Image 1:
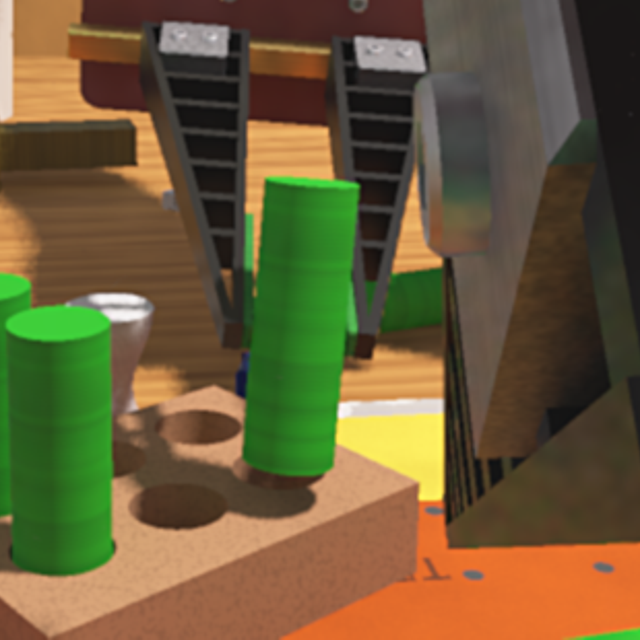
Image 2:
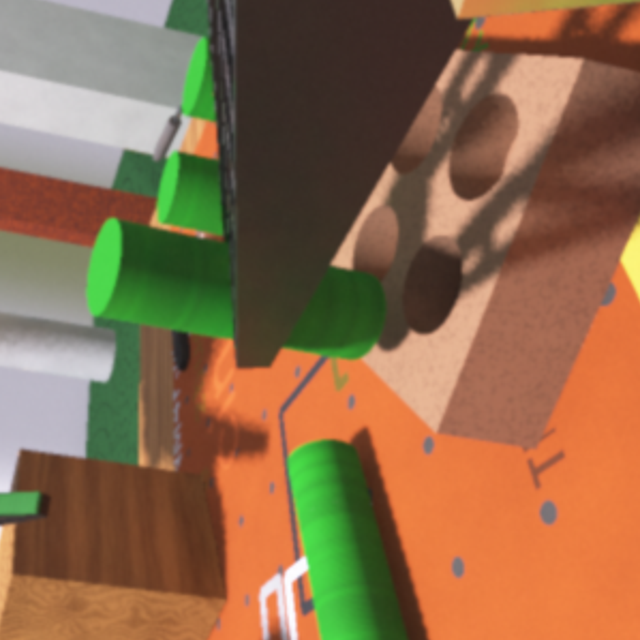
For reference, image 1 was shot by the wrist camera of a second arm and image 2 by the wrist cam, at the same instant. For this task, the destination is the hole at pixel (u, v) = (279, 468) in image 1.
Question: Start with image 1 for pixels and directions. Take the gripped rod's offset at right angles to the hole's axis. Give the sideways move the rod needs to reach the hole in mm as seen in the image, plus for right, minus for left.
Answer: -2 mm
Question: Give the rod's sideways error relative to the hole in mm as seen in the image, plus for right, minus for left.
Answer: +2 mm
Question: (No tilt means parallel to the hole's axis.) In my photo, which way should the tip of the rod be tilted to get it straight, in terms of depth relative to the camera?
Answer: Away from the camera
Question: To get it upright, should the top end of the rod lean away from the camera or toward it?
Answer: toward
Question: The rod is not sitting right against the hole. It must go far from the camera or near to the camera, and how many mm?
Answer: Far from the camera, by 13 mm.
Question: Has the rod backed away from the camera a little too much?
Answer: No
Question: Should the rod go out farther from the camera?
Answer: Yes
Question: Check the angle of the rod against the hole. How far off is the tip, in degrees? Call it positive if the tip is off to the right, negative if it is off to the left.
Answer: -4°
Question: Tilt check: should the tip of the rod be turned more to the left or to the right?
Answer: right
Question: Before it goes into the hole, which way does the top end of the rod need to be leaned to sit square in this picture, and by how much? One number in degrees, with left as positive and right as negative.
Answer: 4°
